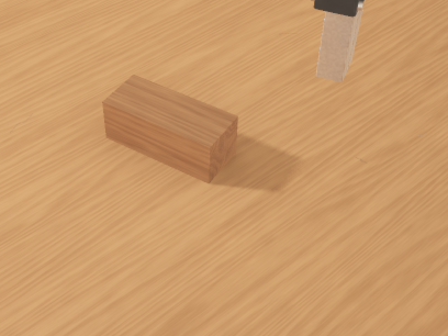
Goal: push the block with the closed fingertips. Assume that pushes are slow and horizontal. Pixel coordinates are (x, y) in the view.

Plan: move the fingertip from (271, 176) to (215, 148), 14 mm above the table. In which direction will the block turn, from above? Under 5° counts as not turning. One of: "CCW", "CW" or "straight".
straight
